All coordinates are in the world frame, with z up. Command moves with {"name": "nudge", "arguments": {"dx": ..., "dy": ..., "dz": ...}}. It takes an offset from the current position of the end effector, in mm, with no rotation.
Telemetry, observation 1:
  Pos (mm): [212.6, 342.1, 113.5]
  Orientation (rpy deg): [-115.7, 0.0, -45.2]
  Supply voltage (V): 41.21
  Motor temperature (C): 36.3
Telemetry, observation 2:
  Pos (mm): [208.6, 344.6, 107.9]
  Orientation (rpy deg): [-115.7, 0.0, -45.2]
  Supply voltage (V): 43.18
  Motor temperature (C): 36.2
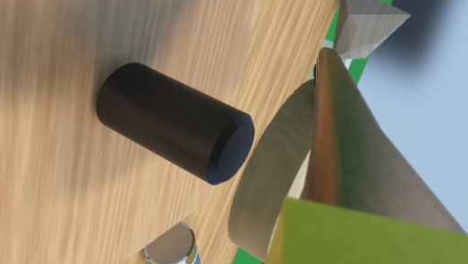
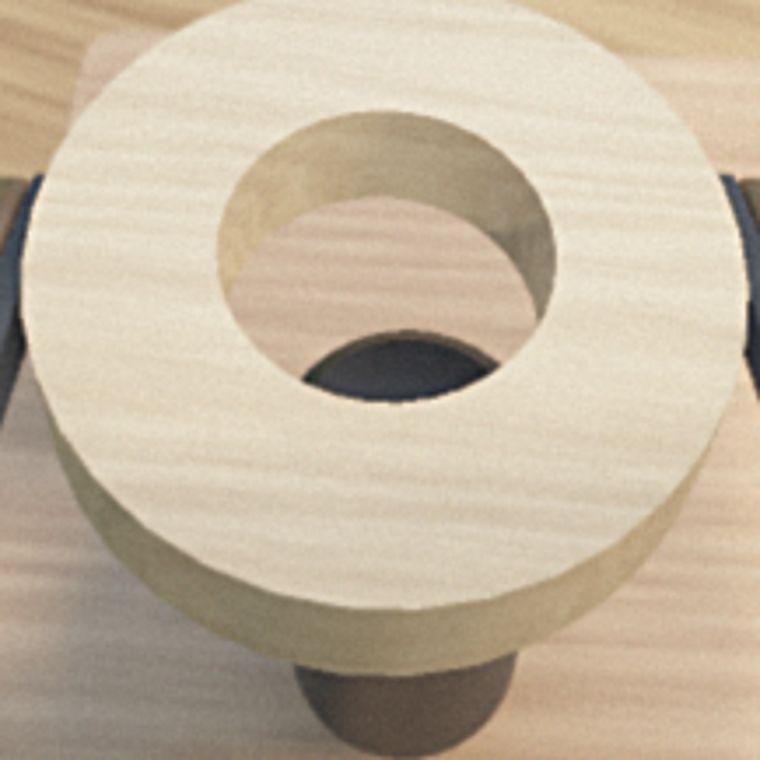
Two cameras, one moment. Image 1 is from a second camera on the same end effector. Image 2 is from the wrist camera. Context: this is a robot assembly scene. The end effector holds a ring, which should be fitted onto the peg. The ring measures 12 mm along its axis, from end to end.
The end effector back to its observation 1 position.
{"name": "nudge", "arguments": {"dx": 4.0, "dy": -2.5, "dz": 5.6}}
